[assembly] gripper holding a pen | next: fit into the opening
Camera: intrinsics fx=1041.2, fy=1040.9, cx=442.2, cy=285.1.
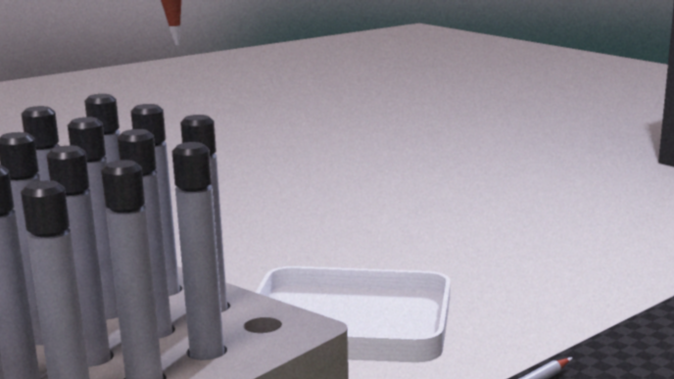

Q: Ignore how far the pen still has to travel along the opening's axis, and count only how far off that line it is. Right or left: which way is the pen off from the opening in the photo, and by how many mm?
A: Left, 13.7 mm
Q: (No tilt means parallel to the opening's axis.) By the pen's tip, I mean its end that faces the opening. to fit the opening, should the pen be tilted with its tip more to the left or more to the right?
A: left
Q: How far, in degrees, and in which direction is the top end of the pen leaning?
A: 3° to the left
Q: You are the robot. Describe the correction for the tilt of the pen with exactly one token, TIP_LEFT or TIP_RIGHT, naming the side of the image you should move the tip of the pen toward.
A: TIP_LEFT
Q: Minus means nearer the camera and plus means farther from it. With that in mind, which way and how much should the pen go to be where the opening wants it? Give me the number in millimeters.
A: +5.5 mm
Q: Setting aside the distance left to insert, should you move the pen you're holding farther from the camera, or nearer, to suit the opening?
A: Farther
